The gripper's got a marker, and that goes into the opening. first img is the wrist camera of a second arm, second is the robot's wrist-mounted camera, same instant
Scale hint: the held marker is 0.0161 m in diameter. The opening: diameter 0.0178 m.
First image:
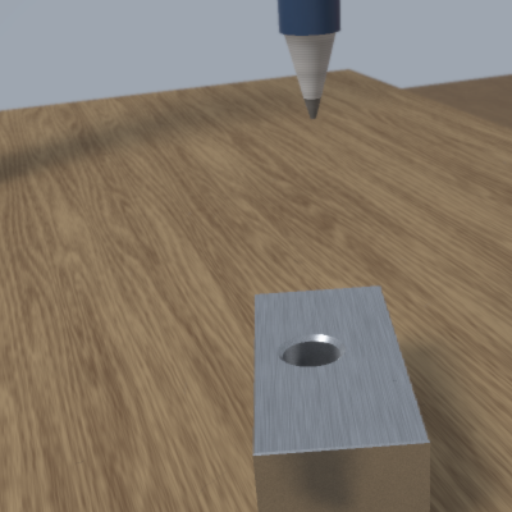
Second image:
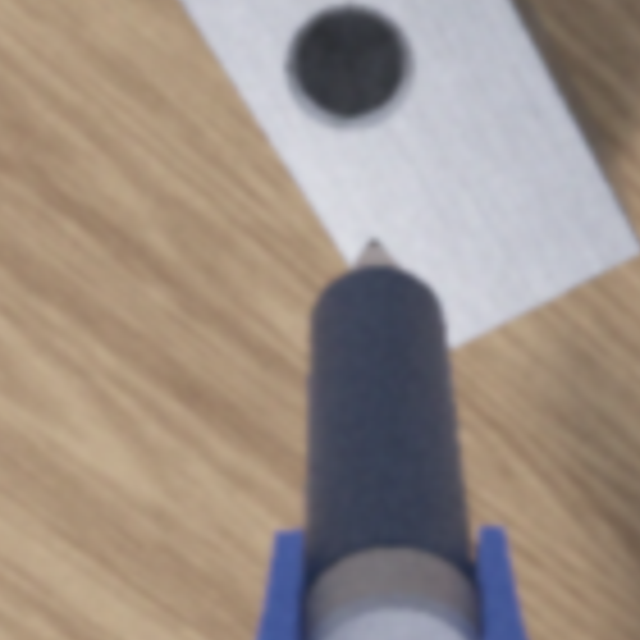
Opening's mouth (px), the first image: [311, 350]
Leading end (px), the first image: [313, 118]
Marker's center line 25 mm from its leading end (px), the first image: [309, 21]
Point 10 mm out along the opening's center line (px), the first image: [309, 320]
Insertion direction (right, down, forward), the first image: [0.05, 0.90, 0.43]
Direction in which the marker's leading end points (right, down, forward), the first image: [0.04, 0.90, 0.44]
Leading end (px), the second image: [373, 244]
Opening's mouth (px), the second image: [349, 68]
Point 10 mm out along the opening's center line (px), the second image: [349, 90]
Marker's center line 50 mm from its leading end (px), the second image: [383, 449]
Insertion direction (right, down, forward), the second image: [0.01, -0.56, 0.83]
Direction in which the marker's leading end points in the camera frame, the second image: [0.00, -0.57, 0.83]
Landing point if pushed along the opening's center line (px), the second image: [372, 54]
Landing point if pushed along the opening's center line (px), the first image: [324, 349]

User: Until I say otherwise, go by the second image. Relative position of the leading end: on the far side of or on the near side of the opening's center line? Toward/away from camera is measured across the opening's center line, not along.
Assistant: Near side

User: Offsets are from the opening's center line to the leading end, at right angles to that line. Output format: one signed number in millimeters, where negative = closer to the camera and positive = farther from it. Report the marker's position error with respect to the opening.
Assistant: -2.2

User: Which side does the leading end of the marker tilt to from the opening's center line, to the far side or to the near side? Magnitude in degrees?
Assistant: 0°

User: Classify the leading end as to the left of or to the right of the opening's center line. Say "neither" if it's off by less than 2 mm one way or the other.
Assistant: Right

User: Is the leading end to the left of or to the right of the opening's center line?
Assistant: Right
